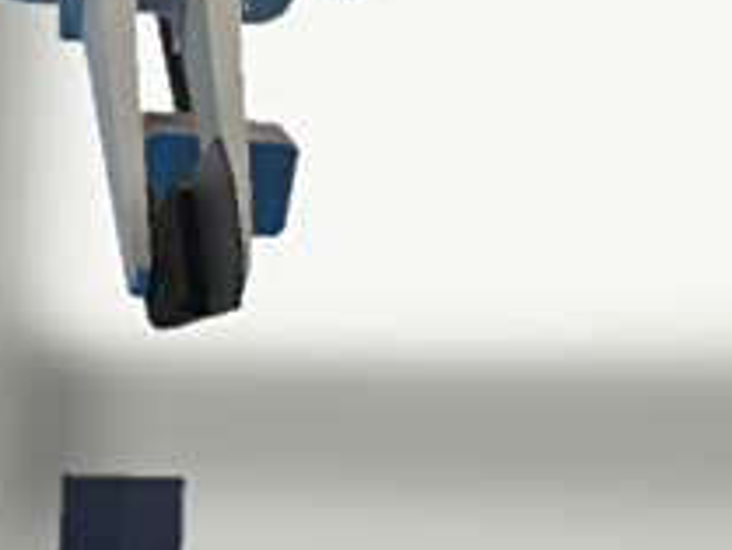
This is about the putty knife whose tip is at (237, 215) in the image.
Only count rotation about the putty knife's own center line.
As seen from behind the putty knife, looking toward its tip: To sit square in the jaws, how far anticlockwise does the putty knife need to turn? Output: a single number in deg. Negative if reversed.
10
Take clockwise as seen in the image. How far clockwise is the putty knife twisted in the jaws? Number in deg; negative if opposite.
-10
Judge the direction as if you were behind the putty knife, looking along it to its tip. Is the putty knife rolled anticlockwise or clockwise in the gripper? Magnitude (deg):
clockwise, 10 degrees
